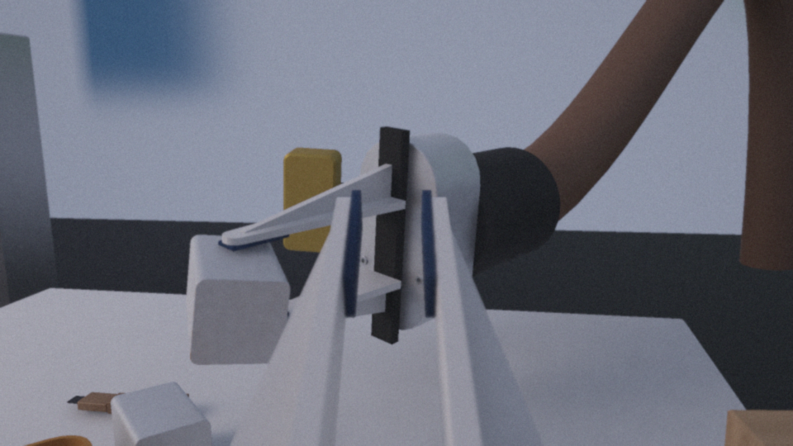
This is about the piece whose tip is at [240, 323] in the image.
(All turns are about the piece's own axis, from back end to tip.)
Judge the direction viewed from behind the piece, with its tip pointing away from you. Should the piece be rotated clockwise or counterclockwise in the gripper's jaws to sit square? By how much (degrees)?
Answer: 6 degrees clockwise
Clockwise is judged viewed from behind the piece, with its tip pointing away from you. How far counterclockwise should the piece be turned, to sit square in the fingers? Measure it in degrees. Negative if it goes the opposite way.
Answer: -6
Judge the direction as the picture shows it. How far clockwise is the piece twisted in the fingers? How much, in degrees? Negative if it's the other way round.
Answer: +6
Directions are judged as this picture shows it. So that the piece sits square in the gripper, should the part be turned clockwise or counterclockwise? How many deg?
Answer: 6 degrees counterclockwise
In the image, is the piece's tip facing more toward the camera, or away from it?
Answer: Toward
